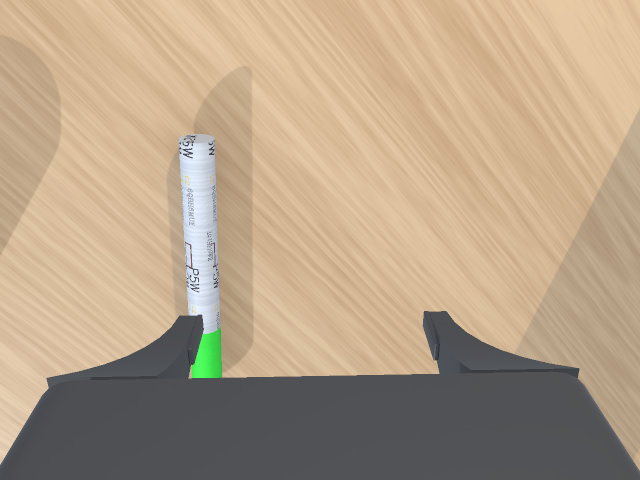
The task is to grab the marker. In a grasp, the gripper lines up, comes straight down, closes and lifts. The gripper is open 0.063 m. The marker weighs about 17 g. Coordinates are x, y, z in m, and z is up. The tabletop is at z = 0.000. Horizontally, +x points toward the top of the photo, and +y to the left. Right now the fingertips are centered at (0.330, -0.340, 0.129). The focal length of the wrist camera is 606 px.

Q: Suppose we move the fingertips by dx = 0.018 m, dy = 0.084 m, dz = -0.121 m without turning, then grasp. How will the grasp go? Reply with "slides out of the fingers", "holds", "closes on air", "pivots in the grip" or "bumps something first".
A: bumps something first

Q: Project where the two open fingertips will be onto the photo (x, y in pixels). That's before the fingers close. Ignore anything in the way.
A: (55, 142) and (195, 140)

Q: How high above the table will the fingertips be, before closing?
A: 0.008 m

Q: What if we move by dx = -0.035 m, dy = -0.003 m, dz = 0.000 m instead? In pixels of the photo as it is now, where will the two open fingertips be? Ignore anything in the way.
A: (222, 416) and (424, 413)

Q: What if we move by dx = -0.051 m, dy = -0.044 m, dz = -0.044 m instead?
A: (345, 368) and (506, 365)

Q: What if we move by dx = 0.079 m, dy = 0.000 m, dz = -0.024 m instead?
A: (193, 21) and (428, 19)

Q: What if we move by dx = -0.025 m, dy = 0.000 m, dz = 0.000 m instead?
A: (210, 392) and (416, 388)

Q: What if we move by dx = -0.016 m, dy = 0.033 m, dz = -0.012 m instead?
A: (106, 343) and (307, 340)

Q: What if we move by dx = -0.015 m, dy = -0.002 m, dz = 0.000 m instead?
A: (214, 363) and (427, 359)

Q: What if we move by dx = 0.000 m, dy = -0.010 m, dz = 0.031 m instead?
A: (226, 390) and (487, 385)

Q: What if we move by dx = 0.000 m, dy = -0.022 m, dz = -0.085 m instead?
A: (287, 209) and (439, 206)
